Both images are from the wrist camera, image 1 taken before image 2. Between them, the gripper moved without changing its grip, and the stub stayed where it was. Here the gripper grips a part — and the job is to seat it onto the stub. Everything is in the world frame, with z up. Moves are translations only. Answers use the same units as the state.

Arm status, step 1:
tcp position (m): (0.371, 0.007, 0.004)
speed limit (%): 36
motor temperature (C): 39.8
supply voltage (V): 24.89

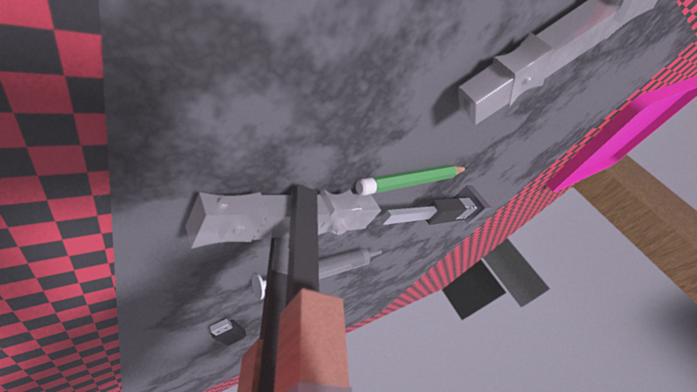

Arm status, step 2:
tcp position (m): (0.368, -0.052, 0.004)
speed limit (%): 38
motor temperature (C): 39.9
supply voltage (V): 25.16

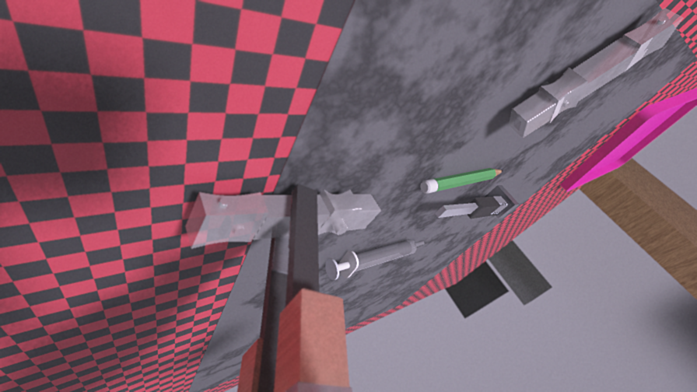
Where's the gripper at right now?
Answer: (0.368, -0.052, 0.004)
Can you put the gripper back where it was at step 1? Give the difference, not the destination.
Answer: (0.003, 0.059, 0.000)
